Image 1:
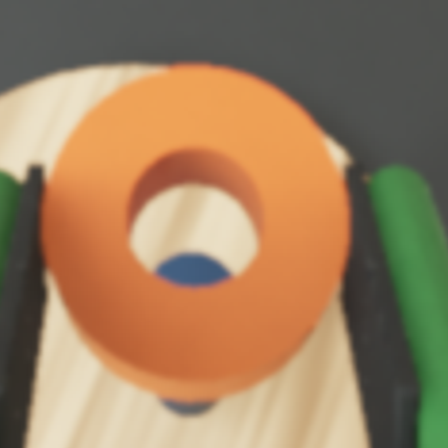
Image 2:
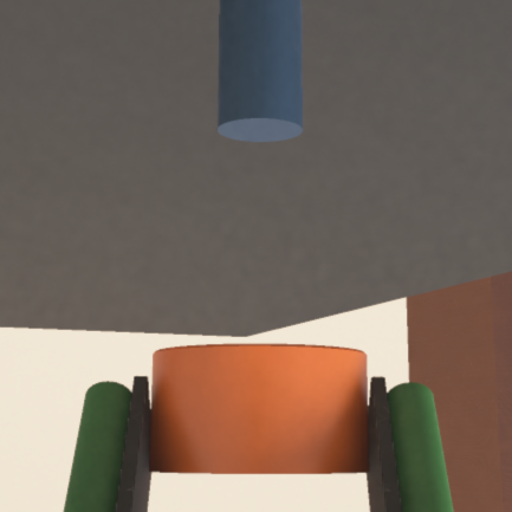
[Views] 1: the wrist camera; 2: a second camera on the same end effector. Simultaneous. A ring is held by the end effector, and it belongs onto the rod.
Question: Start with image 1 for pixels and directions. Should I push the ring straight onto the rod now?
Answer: Yes. It's lined up and straight, so slide it straight on.
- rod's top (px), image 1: (192, 302)
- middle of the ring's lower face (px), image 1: (193, 249)
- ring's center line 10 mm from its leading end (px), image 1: (194, 224)
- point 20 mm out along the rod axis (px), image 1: (193, 264)
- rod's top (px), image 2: (260, 130)
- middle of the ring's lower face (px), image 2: (259, 352)
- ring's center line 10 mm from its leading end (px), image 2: (259, 444)
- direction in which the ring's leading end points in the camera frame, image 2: [0.00, -0.96, 0.28]
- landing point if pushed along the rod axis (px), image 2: (260, 130)
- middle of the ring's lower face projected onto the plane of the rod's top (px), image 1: (191, 302)
